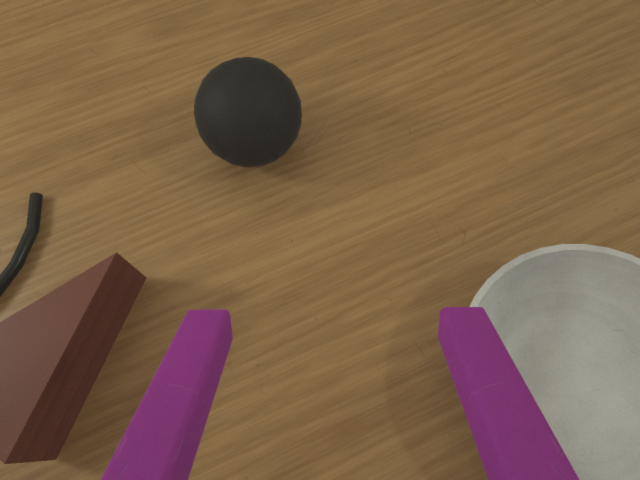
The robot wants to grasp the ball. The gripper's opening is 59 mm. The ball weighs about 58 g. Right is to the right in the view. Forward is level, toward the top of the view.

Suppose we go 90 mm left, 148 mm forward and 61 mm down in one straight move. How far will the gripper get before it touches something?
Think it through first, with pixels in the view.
Path of the gripper's tip: (334, 323) to (159, 69)
Height above the table: 105 mm to 44 mm
After 149 mm, a finger hits the ball at (245, 105).
Answer: About 149 mm
